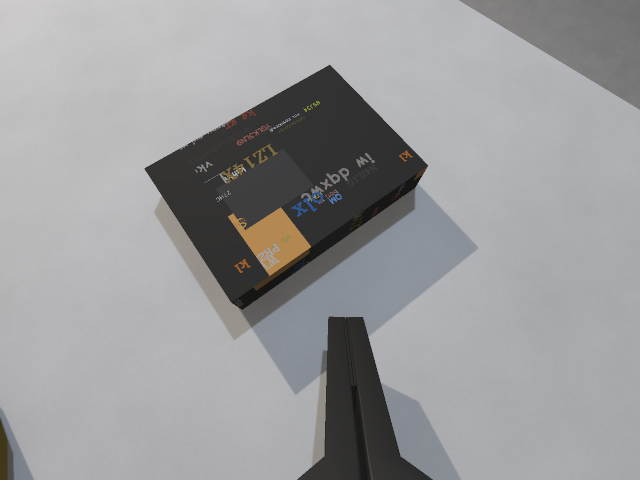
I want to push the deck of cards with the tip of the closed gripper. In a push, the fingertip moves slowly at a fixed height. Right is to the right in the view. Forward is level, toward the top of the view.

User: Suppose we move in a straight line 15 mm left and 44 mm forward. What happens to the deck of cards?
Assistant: It slides along with almost no turn.
